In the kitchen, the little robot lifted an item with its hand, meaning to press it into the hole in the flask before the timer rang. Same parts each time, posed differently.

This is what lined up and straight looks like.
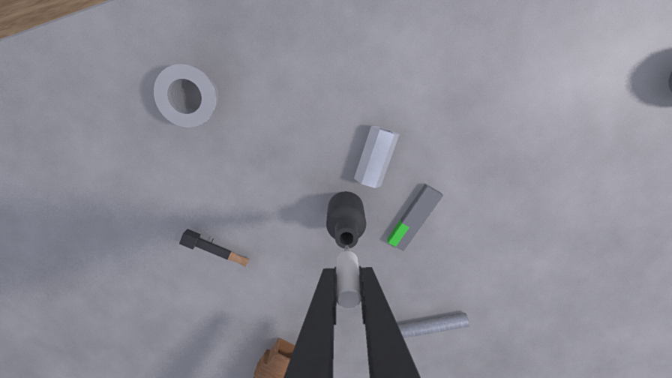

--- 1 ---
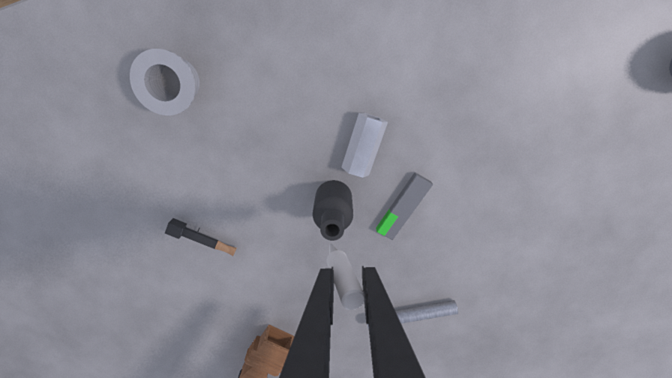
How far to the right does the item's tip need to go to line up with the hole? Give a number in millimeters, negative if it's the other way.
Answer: 0.5
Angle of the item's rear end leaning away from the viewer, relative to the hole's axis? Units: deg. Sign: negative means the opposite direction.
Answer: -1
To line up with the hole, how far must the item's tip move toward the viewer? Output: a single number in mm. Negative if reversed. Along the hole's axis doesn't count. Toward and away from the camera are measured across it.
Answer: 4.8
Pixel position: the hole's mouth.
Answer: [332, 230]
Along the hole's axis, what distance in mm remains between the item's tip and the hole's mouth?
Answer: 10.1 mm
